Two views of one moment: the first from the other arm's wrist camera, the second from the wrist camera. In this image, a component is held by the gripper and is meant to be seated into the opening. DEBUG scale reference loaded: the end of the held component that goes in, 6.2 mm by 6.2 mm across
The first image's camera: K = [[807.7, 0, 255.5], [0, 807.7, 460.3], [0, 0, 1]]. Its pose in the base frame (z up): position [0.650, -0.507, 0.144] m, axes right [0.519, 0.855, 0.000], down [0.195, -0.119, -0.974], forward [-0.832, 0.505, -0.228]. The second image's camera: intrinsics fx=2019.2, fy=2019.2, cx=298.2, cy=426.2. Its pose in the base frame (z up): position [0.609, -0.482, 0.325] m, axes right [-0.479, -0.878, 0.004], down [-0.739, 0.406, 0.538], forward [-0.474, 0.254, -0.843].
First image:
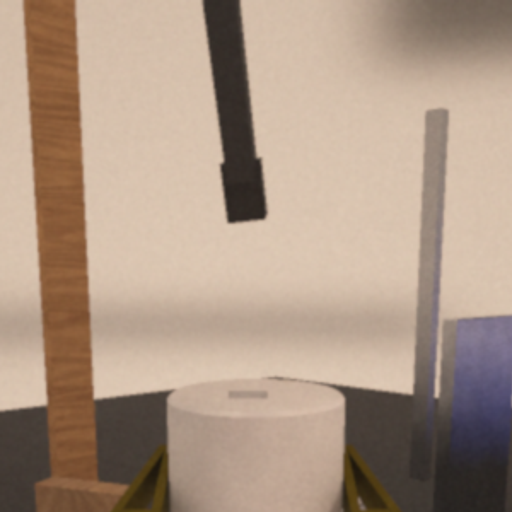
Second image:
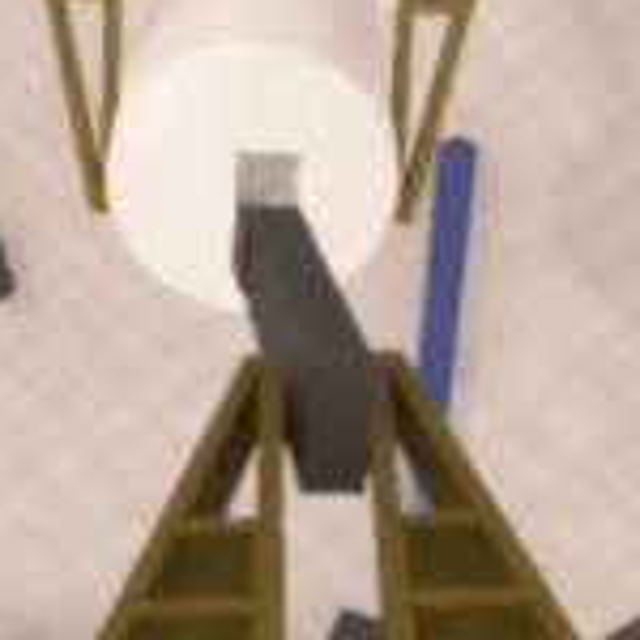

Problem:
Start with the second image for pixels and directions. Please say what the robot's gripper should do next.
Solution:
Swing the component's back end 7.0 degrees to the left and 6.6 degrees away from the viewer, pivoting on its tip. Turn it 3.9 degrees anticlockwise, as seen from its back end. Shift the component 7.3 mm away from the viewer. Then slide it straight in.
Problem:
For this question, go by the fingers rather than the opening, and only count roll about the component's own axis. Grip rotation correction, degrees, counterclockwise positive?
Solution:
+8.3°
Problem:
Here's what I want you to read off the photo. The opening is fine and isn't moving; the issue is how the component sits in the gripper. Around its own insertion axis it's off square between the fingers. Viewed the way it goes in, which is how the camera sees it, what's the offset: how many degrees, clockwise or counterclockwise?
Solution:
8.3 degrees clockwise
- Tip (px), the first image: (248, 219)
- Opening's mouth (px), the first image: (247, 394)
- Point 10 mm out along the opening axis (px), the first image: (247, 339)
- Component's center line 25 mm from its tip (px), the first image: (227, 48)
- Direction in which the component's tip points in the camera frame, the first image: [0.12, 0.92, 0.38]
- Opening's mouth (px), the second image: (266, 181)
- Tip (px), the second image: (264, 234)
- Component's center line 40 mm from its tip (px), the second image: (324, 392)
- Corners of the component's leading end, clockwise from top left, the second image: (235, 200), (300, 204), (293, 267), (229, 263)
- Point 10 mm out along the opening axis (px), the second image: (266, 218)
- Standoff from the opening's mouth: 30.3 mm
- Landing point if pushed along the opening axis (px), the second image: (266, 118)
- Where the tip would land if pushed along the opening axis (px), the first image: (248, 402)
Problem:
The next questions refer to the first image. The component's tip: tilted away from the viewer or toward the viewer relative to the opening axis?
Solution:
Away
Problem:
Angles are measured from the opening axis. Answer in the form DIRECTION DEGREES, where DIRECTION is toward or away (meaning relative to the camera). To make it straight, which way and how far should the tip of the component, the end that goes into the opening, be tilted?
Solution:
toward 6.7
